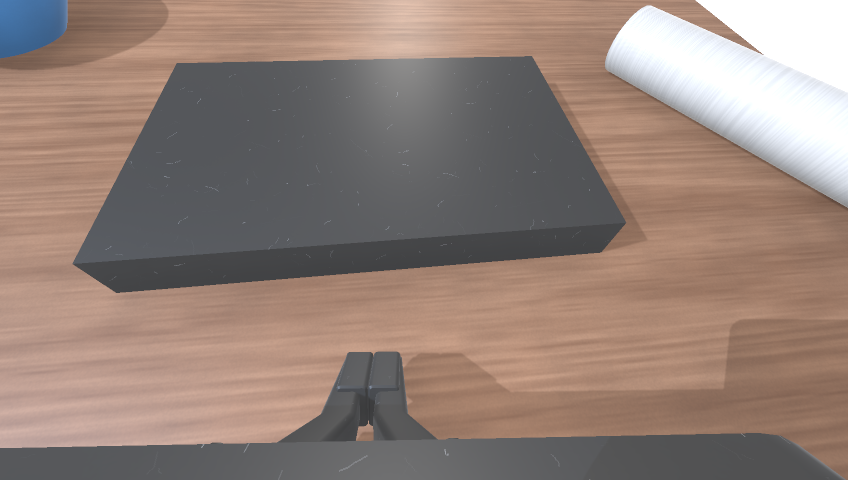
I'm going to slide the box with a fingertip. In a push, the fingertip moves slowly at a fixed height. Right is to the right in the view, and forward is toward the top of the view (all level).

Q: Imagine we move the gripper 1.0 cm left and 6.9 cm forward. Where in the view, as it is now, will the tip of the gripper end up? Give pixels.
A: (363, 200)

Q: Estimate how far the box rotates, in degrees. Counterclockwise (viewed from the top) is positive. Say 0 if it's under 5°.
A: 0

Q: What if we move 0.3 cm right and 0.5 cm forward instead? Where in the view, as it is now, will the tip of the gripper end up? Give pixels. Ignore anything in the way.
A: (384, 354)
